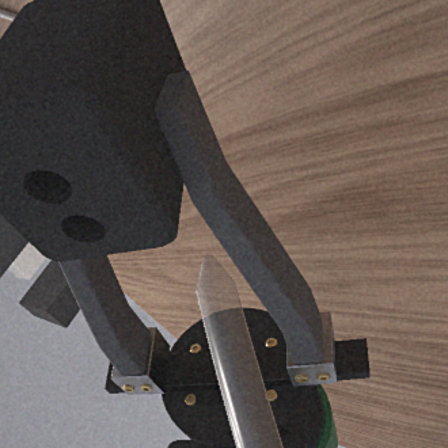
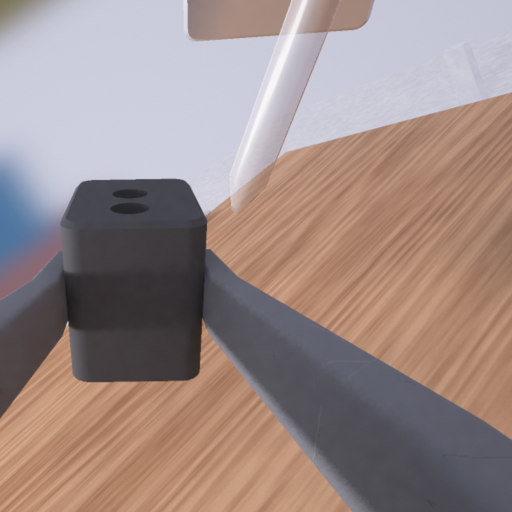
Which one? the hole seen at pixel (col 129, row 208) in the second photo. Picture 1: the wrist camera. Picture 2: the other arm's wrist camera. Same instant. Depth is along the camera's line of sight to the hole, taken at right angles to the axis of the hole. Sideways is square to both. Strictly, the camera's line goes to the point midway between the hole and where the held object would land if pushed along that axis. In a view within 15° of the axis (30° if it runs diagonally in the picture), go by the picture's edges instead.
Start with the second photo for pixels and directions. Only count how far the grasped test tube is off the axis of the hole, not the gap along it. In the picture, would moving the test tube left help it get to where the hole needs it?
Yes

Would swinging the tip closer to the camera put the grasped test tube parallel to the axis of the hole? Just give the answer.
Yes

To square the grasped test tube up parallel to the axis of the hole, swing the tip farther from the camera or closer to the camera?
Closer

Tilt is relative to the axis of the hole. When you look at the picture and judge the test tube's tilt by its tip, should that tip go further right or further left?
The tip should go further right.

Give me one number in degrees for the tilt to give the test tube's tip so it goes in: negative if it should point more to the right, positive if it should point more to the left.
-15°

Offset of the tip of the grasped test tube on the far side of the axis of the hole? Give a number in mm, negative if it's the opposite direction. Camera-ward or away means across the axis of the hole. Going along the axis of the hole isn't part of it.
-9.9
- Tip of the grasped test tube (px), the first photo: (208, 256)
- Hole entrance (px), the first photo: (83, 229)
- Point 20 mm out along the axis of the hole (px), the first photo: (65, 317)
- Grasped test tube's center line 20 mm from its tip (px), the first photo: (230, 344)
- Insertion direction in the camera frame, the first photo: [-0.04, -0.89, 0.45]
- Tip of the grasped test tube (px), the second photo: (236, 211)
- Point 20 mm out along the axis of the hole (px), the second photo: (128, 127)
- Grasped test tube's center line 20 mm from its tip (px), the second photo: (269, 124)
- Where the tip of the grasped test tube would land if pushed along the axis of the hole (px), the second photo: (235, 222)
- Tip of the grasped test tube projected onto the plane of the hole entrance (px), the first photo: (208, 246)
